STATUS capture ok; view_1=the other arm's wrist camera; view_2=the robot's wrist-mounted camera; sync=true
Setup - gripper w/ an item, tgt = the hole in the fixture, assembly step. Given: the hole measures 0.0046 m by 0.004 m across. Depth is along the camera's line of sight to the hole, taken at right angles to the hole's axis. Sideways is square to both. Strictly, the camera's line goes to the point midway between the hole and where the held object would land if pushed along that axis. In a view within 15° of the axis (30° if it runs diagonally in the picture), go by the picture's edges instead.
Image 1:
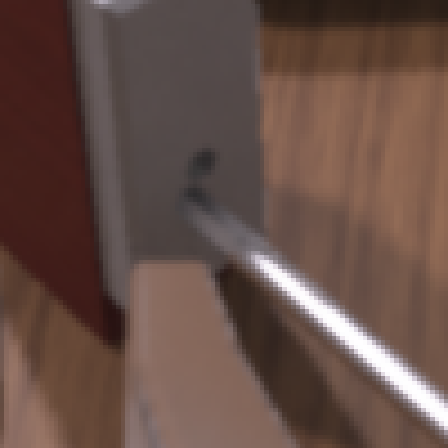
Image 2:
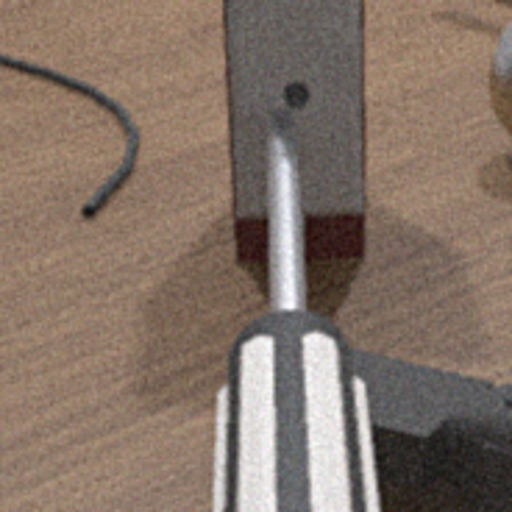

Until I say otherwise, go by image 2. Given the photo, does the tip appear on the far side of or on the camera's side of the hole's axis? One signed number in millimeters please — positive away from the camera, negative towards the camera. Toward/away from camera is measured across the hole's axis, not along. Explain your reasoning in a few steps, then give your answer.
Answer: Image 2: tip at [281, 120], hole at [296, 95]
Image 1: tip at [187, 199], hole at [200, 165]
Let g be the gap along the axis, d the offset away from image 2's camera, and s the offset to the right in image 2
s ≈ -2.4 mm
In image 2 it looks 3.4 mm out along the axis: 0.27 g + 0.96 d + 0.02 s = 3.4
In image 1 it looks 1.3 mm out along the axis: 0.81 g + 0.51 d + 0.3 s = 1.3
Solving: g = 0.3 mm, d = 3.5 mm
Final answer: +3.5
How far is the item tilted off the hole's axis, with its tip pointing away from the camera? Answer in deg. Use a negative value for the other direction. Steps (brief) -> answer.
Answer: If it were straight, the item would be seen about 16° from end-on
It's seen about 18° from end-on
Its tail end leans 18 - 16 = 2° away from the camera, so its tip points towards the camera
Final answer: -2
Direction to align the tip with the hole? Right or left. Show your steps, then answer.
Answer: Tip at [281, 120], hole at [296, 95]
Gap along the axis ≈ 0.2 mm
Pushed straight in, it lands at [281, 119]
Its miss has a component of 15.6 px left
Scale that way ≈ 6.52 px/mm
Offset = 15.6 / 6.52 = 2.4 mm
Final answer: right
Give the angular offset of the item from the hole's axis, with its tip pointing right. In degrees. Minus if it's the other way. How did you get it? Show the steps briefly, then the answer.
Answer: Tip at [281, 120]
50 mm back along its center line: [286, 243]
If it were straight, that would be at [285, 234]
The difference has a component of 0.2 px left
At about 7.71 px/mm, that's 0.2 / 7.71 = 0.0 mm
Its tail end leans asin(0.0 / 50) = 0° that way
Final answer: 0
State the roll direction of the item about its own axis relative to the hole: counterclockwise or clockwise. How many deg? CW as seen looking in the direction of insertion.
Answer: 6 degrees clockwise
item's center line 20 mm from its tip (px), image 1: [303, 300]
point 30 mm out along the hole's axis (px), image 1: [381, 314]
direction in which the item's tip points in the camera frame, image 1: [-0.62, -0.46, 0.63]
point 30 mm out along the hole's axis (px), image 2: [300, 156]
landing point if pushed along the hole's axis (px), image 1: [186, 198]
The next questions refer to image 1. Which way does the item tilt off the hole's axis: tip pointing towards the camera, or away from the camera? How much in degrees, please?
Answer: 1 degree towards
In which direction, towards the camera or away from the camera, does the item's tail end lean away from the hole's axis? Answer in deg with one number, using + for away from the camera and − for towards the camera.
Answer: +1
